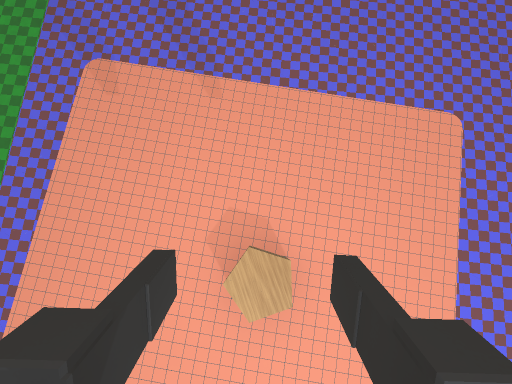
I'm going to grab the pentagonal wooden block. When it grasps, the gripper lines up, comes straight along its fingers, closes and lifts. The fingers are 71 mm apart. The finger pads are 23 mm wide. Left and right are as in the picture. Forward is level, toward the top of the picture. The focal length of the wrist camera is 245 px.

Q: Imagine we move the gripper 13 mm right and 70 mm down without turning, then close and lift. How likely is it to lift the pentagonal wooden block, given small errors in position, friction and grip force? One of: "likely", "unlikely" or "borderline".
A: borderline
